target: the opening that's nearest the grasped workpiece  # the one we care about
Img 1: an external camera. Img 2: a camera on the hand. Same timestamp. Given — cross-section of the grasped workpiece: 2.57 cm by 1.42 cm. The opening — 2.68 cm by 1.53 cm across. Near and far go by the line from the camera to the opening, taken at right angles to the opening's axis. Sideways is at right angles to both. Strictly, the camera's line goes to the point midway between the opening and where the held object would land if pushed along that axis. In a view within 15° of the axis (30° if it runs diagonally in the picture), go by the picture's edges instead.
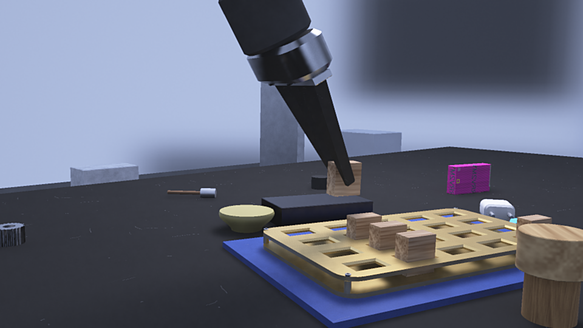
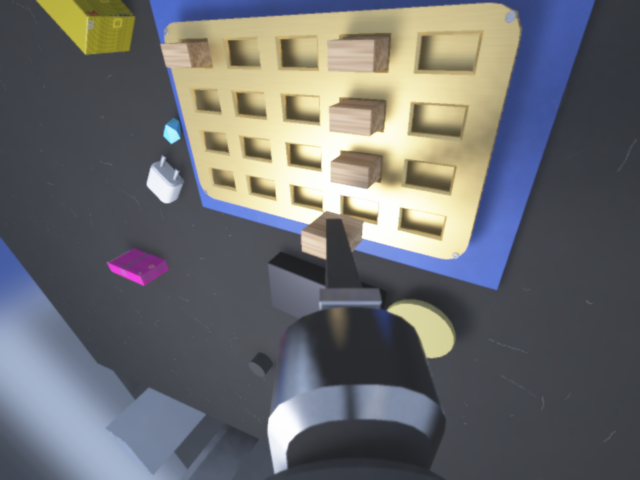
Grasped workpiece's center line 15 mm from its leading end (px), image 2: (332, 236)

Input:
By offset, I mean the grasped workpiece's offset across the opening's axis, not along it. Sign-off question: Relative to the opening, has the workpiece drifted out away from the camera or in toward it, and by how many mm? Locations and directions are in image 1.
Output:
In toward the camera, 6.4 mm

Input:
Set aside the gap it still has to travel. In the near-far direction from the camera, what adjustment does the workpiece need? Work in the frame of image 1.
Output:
Move it farther from the camera.
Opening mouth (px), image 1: (342, 226)

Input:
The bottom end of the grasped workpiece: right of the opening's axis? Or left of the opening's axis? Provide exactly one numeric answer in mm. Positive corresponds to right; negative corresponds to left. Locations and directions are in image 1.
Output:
-0.6
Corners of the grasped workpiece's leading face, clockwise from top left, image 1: (326, 193), (351, 192), (359, 195), (334, 196)
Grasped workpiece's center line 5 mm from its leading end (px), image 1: (343, 188)

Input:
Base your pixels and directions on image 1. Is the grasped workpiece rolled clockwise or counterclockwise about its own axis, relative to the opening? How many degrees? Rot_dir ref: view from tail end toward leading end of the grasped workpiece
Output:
1.8° clockwise
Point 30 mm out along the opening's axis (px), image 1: (343, 193)
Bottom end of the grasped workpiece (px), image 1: (343, 194)

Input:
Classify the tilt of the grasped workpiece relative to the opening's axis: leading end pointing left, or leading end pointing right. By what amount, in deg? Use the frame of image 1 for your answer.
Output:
1.2° left
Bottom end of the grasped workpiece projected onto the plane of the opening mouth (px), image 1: (342, 228)
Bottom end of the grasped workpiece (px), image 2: (344, 225)

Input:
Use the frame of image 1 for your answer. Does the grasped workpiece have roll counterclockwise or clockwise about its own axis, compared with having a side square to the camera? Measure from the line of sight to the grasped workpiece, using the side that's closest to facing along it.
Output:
Counterclockwise
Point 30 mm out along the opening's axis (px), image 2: (339, 229)
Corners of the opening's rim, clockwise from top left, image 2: (341, 196), (377, 203), (376, 223), (341, 215)
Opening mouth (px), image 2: (358, 209)
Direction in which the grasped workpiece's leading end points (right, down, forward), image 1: [-0.04, 0.99, 0.14]
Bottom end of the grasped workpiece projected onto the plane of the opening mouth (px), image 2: (364, 204)

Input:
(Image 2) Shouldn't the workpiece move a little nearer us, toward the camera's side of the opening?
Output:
No
